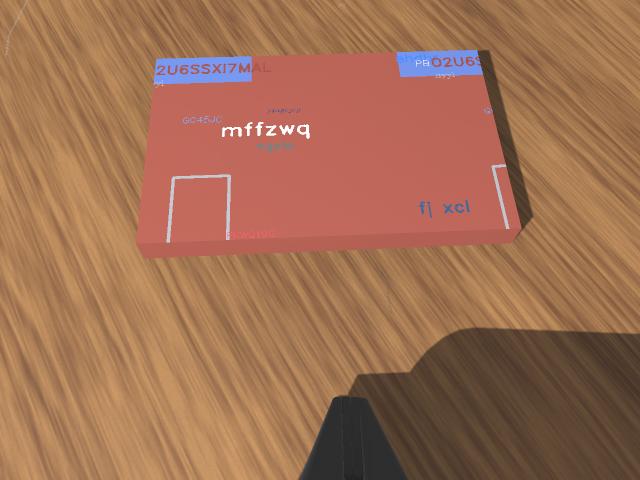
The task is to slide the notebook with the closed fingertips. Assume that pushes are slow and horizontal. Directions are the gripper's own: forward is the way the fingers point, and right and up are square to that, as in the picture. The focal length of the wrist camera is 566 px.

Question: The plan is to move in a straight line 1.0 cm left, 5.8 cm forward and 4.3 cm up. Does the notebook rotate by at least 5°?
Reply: No.

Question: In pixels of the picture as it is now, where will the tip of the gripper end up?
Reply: (323, 196)

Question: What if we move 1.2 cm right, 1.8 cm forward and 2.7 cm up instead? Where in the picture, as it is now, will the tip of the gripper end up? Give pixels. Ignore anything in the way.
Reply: (393, 294)

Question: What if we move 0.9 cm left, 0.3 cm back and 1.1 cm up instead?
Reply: (319, 377)
